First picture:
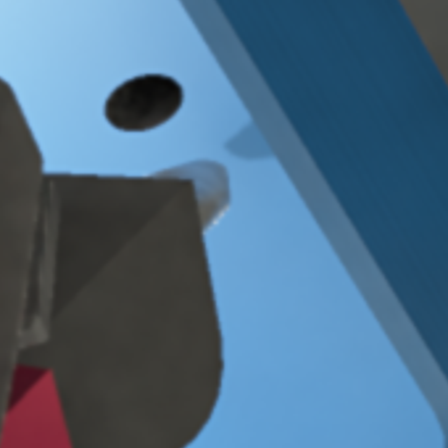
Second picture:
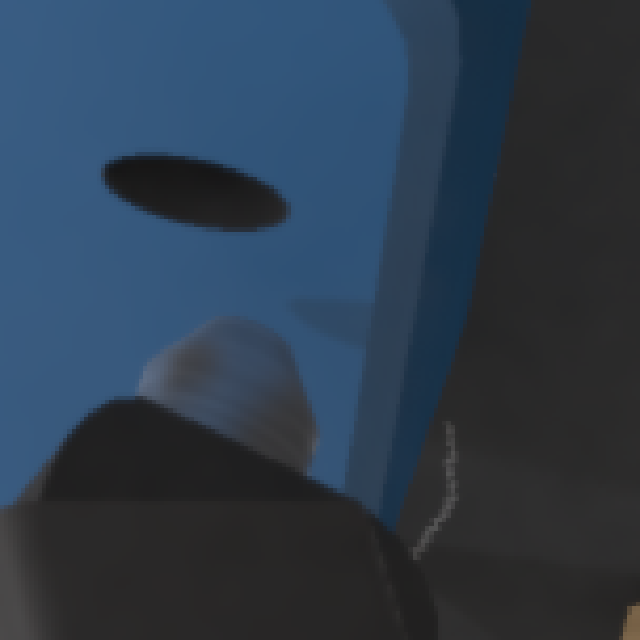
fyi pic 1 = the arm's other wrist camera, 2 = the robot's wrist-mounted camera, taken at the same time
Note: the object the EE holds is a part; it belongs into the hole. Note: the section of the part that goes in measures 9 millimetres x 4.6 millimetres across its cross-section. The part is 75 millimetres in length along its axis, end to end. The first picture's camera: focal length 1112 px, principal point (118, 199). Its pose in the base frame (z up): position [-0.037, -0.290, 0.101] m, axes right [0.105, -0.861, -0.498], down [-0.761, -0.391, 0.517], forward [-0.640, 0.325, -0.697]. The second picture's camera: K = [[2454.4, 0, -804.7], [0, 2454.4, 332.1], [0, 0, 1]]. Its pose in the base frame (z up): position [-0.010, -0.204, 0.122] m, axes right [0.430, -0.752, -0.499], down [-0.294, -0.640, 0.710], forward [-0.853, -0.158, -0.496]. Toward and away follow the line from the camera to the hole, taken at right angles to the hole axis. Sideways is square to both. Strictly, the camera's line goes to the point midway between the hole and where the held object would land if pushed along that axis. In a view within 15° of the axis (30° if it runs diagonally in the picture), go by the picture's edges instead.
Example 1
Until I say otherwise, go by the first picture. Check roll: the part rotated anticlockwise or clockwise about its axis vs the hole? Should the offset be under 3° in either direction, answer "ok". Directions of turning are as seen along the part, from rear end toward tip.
clockwise
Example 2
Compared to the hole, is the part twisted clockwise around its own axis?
yes
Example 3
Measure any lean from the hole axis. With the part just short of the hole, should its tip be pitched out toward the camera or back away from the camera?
Out toward the camera
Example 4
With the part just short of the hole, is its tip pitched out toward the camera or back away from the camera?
Back away from the camera
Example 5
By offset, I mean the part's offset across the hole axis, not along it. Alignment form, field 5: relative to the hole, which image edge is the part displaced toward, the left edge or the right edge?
Right edge
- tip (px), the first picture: (205, 170)
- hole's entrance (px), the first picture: (142, 103)
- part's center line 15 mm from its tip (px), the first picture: (119, 257)
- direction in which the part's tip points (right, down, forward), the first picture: [0.49, -0.45, 0.75]
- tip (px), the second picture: (251, 336)
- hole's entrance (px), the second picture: (193, 192)
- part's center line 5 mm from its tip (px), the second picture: (231, 404)
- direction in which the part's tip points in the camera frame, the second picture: [0.46, -0.68, 0.57]
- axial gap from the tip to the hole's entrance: 0.2 cm
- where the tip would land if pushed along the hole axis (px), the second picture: (265, 303)
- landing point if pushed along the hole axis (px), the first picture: (218, 156)
